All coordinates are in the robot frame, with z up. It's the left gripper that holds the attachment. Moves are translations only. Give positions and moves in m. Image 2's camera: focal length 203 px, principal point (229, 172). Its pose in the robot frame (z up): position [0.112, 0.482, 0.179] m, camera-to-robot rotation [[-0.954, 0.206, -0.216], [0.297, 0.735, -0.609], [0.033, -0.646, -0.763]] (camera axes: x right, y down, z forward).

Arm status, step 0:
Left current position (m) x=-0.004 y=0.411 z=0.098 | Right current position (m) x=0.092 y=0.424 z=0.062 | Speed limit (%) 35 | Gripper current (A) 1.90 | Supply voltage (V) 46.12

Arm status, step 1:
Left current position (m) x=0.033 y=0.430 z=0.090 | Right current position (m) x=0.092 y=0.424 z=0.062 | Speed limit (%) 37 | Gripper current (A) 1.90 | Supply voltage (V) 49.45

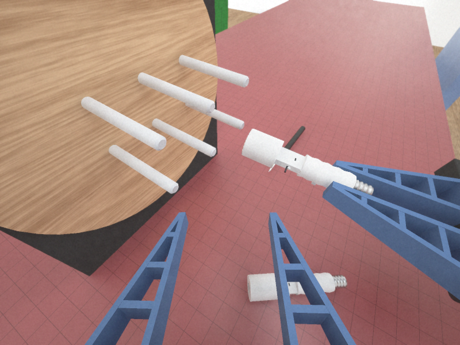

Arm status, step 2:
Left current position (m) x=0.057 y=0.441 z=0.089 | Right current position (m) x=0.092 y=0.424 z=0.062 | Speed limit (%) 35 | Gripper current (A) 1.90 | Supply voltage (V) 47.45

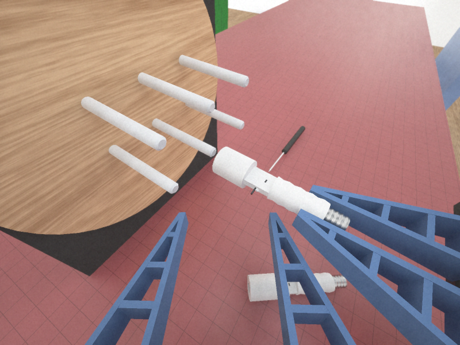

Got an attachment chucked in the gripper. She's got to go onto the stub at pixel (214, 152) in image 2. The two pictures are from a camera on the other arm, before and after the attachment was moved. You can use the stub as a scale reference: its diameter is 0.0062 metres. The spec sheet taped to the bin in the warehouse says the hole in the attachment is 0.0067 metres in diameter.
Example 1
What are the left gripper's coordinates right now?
x=0.057 y=0.441 z=0.089
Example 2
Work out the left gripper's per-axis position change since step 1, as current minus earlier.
x=0.024 y=0.011 z=-0.001
